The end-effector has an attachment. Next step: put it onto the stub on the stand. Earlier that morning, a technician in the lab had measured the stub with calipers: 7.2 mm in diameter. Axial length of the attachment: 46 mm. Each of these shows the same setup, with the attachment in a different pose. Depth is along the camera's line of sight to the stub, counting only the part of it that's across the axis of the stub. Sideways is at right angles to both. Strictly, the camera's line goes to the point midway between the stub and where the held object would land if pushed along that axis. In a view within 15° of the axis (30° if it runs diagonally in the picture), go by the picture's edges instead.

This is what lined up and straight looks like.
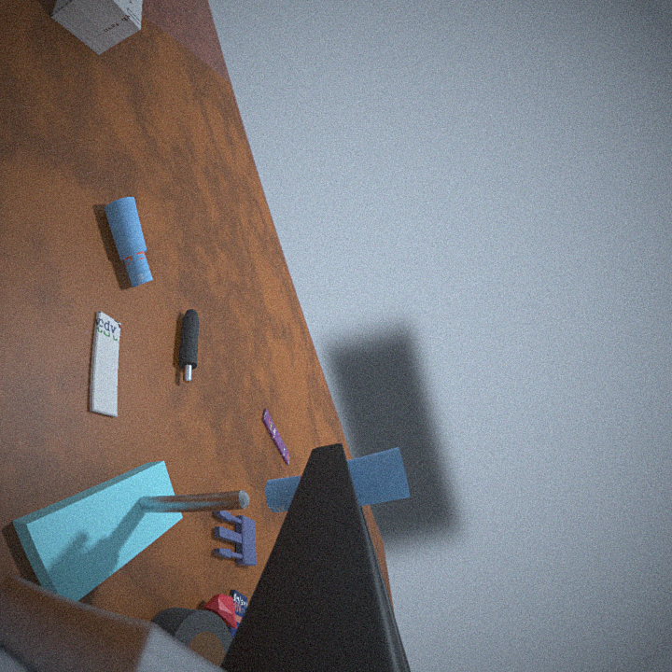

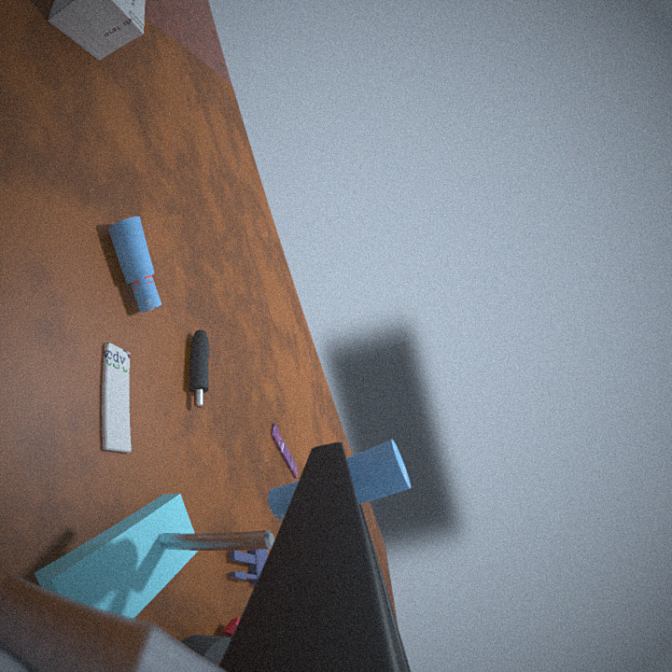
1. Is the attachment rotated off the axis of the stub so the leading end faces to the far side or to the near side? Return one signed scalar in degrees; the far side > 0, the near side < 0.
8
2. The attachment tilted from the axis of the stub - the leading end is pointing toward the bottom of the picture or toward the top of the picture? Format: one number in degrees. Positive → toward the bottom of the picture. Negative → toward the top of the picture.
7
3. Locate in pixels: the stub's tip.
(271,539)

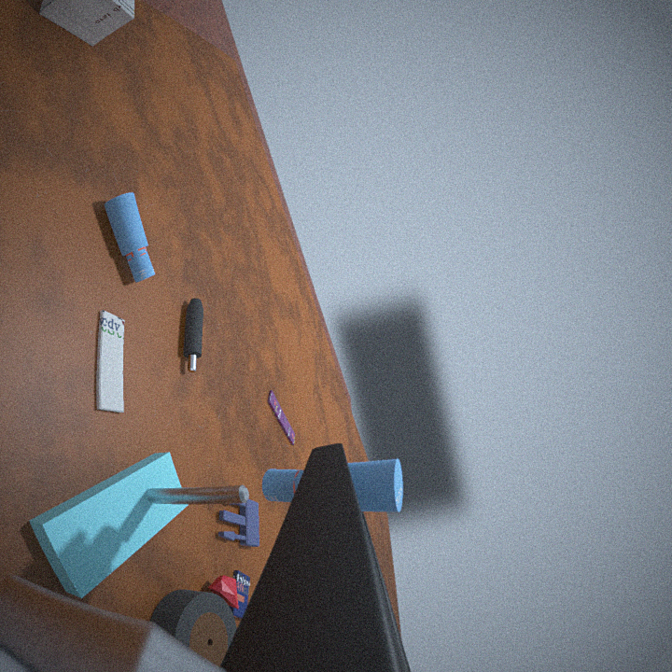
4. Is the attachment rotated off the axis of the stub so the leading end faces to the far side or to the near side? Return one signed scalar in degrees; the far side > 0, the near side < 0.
8
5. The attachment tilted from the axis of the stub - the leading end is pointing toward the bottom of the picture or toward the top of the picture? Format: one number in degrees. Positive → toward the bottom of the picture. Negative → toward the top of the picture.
-8
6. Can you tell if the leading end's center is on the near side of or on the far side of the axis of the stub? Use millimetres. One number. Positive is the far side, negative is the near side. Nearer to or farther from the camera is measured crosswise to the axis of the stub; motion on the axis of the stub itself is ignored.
-2.5
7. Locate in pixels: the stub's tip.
(246,493)

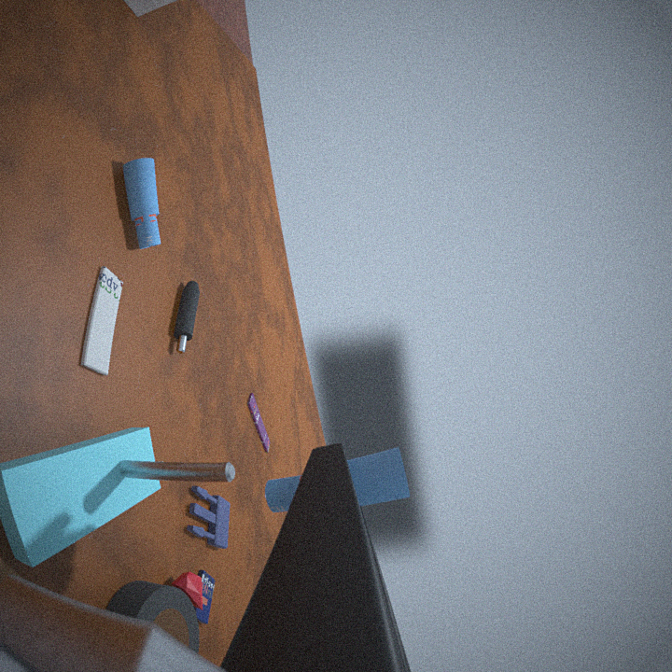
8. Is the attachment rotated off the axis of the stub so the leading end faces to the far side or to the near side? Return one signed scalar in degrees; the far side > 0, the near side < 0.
5
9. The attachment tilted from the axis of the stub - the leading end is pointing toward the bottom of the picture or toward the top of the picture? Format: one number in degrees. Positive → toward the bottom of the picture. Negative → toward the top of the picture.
5
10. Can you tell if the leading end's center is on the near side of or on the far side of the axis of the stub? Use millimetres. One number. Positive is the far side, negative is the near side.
5.1
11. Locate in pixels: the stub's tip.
(232,472)

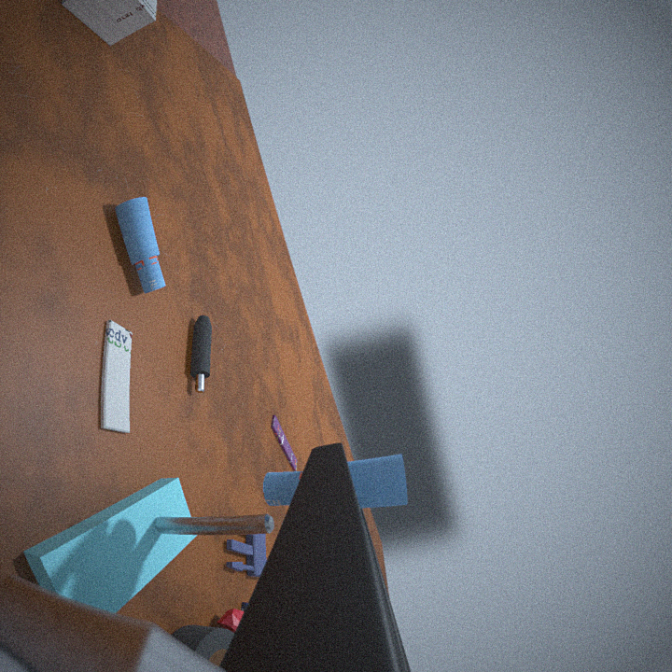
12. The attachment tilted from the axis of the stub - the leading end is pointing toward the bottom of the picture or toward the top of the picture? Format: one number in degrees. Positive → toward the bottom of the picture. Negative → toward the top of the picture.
-5
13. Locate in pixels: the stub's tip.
(271,523)

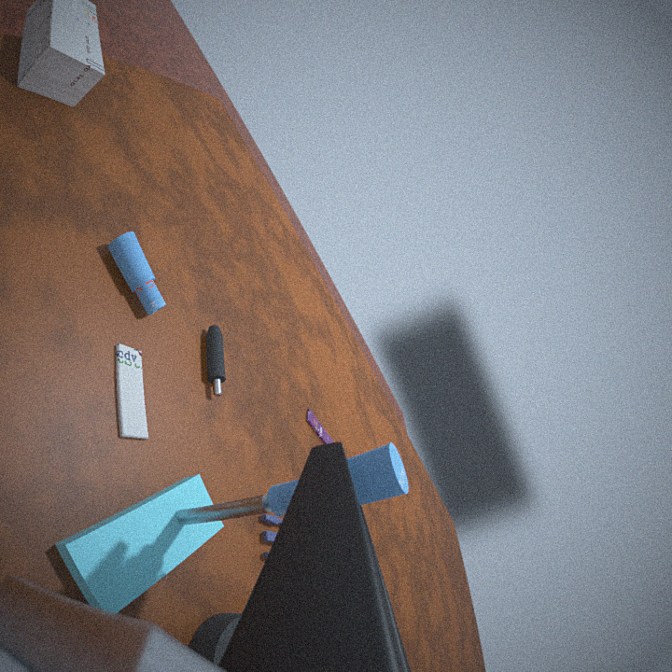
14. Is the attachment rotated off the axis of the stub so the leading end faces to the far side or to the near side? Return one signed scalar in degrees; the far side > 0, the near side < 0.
0
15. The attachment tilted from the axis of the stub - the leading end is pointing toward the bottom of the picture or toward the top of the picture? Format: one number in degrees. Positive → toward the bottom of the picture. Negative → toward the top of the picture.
0
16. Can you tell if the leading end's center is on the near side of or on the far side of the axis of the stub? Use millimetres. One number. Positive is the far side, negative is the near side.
0.0
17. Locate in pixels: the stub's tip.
(270,502)

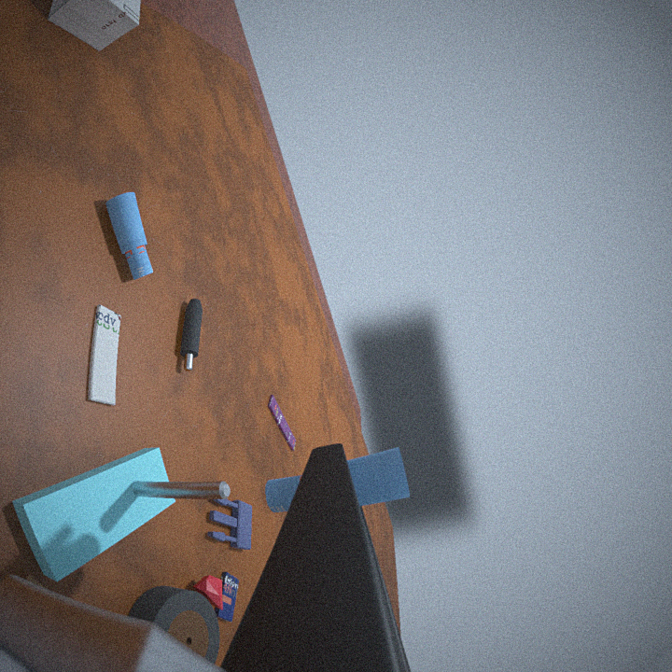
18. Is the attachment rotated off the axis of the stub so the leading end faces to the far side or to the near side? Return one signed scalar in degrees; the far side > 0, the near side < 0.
-3
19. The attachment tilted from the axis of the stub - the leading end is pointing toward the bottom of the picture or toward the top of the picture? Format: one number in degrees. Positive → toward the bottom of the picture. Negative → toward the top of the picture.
4
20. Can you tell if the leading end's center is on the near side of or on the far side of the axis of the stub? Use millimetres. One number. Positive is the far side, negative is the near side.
-1.7
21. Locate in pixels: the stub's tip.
(226,490)

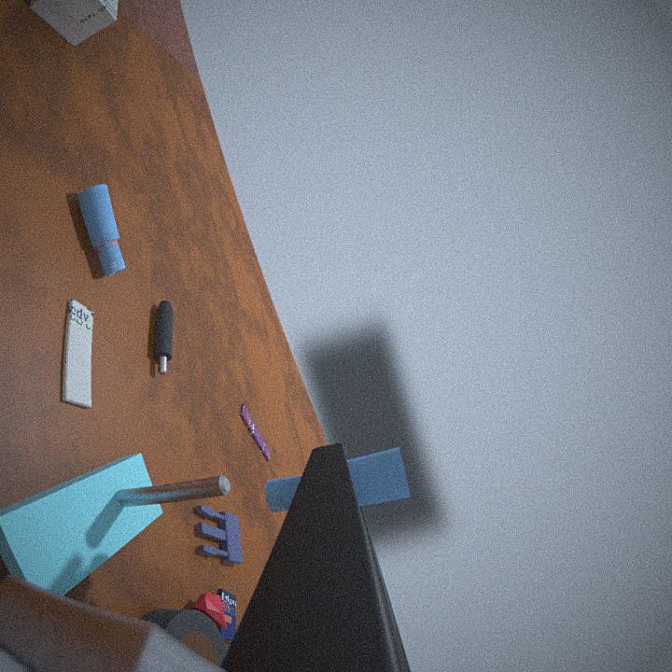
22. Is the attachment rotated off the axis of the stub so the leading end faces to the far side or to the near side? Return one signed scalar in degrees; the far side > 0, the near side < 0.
3
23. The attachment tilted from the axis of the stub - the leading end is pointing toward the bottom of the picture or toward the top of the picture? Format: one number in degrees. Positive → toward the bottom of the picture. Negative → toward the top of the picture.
-4
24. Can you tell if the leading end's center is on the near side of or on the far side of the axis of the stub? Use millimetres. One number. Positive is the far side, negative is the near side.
7.6
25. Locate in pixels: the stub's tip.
(227,484)
